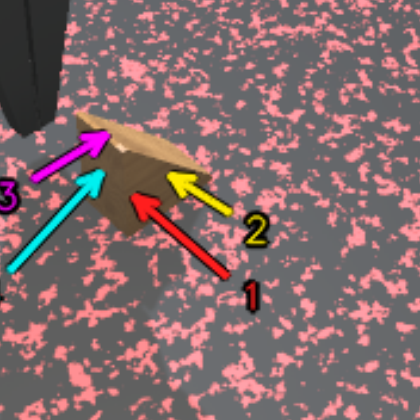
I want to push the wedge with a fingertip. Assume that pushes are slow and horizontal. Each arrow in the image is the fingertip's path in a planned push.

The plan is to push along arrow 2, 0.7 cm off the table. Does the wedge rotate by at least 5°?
Yes
